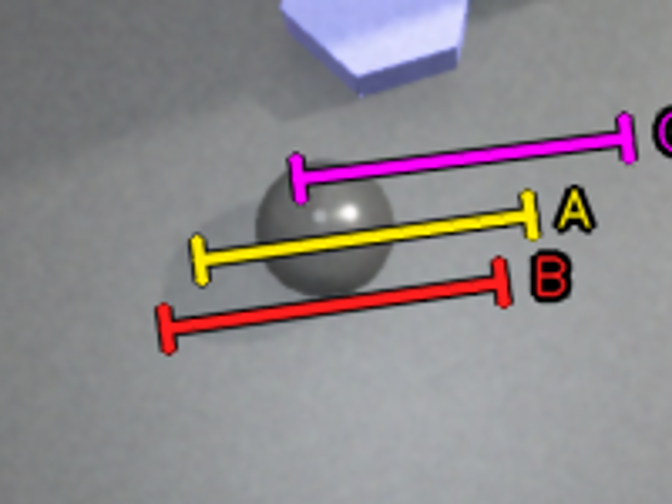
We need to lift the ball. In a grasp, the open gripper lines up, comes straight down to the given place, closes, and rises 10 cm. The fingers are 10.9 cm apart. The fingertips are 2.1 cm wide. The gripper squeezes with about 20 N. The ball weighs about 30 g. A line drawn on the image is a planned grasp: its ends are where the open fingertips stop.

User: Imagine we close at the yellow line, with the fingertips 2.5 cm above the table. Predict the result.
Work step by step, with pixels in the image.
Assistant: Open fingertips: (199, 260) and (530, 215)
Way in: clear.
The fingers overlap it by 2.1 cm from their tips.
Width at the pads: 4.4 cm
Once gripped, the pads press on it about 10° from head-on.
Weight: about 30 g
Center of mass: (325, 228), 0.5 cm horizontally from the middle of where it's gripped
The pads can hold that.
Answer: It's held firmly, and lifts cleanly.
